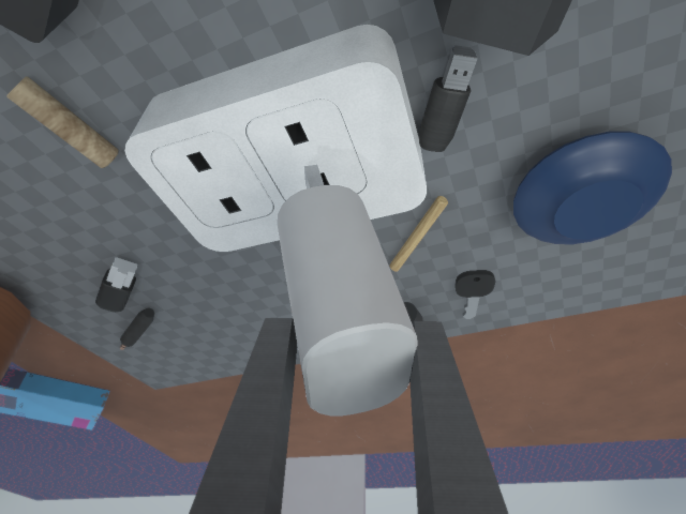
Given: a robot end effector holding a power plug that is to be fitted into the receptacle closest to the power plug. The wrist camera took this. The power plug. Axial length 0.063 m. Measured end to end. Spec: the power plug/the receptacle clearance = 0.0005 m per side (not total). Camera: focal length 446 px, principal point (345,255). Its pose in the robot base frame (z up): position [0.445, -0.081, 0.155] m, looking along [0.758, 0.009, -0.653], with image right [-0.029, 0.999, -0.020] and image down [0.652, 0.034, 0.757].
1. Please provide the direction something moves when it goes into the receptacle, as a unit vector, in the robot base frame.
[0.00, 0.00, -1.00]
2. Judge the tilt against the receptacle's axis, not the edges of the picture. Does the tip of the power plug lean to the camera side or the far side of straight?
It leans to the far side, by 6°.
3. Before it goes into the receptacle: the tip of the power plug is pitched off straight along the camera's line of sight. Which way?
Away from the lens
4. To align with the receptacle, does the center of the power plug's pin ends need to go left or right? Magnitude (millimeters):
left, 2.9 mm
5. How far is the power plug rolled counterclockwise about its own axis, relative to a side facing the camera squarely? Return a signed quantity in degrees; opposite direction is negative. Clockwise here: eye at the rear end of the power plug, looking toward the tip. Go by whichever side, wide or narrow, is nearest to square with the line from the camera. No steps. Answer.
-9
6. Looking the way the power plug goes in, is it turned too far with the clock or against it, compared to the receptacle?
With it
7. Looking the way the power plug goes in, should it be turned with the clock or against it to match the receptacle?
Against it
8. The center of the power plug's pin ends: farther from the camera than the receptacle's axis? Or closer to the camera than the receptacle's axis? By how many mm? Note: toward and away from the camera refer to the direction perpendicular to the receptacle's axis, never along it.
closer, 1.7 mm
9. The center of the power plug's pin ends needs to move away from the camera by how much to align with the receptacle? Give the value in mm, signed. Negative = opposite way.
+1.7
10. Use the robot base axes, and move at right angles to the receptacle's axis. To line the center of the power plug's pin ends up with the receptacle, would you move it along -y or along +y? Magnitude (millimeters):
-y, 3.1 mm
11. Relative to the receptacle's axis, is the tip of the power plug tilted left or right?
left
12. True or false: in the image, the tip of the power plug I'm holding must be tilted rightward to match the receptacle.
True
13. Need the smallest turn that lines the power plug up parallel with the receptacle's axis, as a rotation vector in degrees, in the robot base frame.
[14, 4, 0]
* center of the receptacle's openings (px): (309,159)
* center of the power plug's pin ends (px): (313,202)
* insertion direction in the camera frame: [0.02, -0.76, 0.65]
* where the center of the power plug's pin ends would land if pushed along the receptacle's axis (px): (317,156)
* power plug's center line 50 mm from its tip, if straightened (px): (299,341)
